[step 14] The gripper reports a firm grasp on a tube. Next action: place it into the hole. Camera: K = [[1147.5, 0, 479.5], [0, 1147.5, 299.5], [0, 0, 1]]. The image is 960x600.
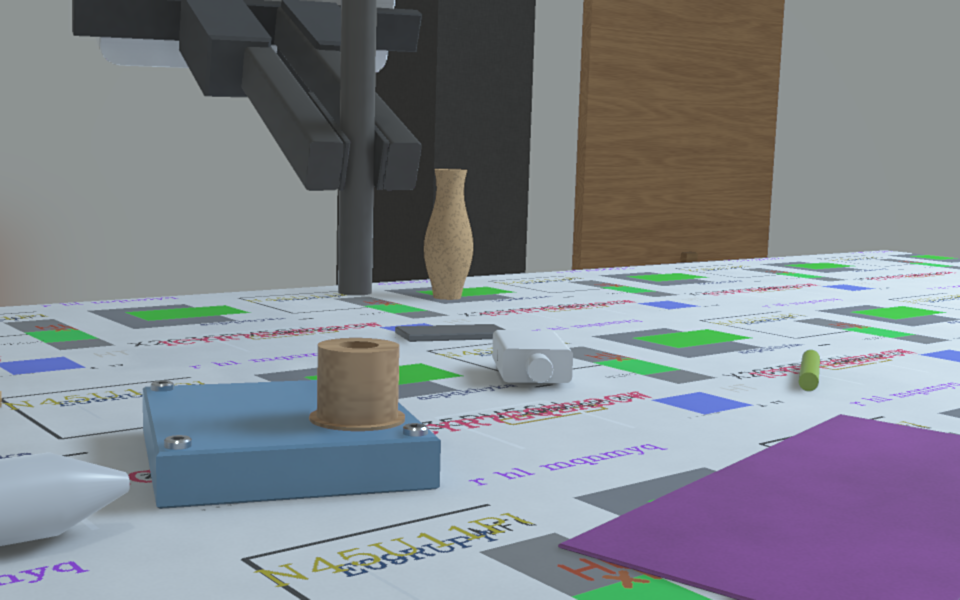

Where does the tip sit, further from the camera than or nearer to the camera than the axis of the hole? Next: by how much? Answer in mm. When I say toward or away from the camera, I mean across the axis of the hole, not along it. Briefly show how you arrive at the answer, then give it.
Tip at (354, 292), hole at (358, 344)
Gap along the axis ≈ 13.9 mm
Pushed straight in, it lands at (354, 342)
Its miss has a component of 2.3 px further from the camera
Scale that way ≈ 0.66 px/mm
Offset = 2.3 / 0.66 = 3.5 mm
Answer: further, 3.5 mm
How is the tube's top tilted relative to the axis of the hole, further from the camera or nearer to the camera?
nearer
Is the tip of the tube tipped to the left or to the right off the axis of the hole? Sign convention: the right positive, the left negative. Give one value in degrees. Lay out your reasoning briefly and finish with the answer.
Tip at (354, 292)
50 mm back along its center line: (357, 107)
If it were straight, that would be at (358, 107)
The difference has a component of 0.5 px to the left
At about 3.76 px/mm, that's 0.5 / 3.76 = 0.1 mm
Its top leans asin(0.1 / 50) = 0° that way
Answer: 0
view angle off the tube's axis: 80°
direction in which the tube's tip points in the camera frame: [-0.03, 0.98, 0.18]
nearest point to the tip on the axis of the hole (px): (359, 294)
